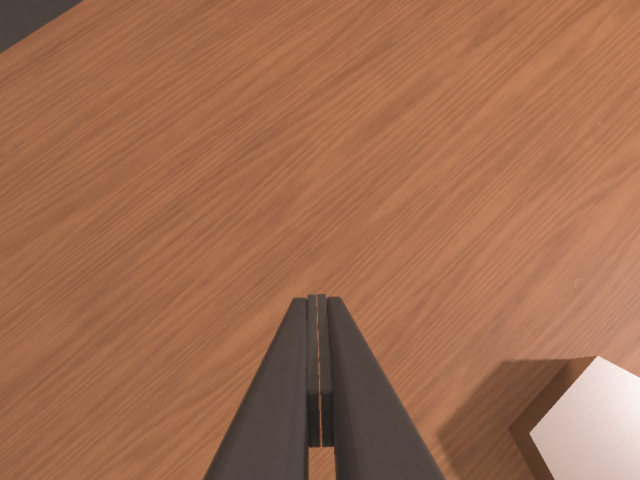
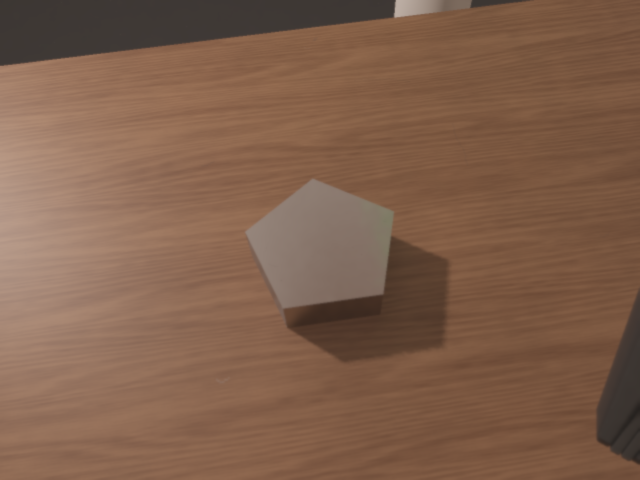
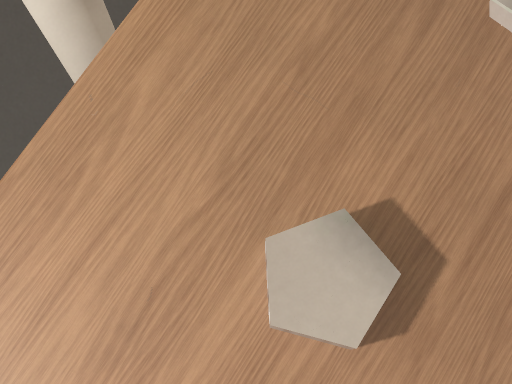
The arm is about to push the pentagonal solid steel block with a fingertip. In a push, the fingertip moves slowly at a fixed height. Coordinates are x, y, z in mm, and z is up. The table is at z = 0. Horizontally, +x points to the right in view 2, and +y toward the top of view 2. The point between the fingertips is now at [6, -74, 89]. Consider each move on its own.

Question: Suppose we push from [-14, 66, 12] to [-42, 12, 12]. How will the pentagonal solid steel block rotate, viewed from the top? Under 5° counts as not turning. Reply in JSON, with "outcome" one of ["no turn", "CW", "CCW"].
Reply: {"outcome": "CW"}

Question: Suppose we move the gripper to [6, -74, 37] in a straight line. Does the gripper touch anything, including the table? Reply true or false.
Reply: false

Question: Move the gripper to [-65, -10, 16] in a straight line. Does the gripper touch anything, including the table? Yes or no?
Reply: Yes

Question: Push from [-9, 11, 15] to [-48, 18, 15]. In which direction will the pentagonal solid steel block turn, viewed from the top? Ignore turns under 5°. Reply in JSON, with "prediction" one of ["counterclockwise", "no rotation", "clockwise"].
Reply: {"prediction": "no rotation"}

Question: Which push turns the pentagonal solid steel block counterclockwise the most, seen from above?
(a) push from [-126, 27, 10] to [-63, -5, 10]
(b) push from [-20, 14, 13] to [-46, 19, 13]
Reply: (a)

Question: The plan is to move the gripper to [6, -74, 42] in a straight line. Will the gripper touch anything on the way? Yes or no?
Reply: No
